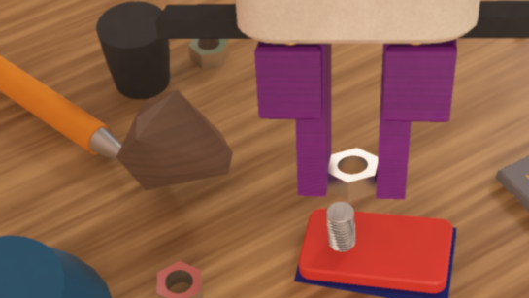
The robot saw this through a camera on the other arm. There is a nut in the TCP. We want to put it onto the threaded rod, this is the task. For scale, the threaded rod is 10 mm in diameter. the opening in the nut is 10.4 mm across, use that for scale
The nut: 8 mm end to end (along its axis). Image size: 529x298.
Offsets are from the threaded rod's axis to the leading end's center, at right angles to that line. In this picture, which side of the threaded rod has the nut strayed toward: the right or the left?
It has strayed toward the right.
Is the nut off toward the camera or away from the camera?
away from the camera
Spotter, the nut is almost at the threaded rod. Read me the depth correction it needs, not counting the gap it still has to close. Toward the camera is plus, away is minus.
+2.6 mm
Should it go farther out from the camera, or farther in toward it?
Farther in toward the camera, 2.6 mm.
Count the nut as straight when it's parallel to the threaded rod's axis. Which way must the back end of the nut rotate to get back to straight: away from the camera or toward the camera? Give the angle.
Toward the camera, 9°
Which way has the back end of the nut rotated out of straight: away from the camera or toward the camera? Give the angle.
Away from the camera, 9°
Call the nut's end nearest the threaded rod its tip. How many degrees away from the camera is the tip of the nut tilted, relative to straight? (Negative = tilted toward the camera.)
-9°
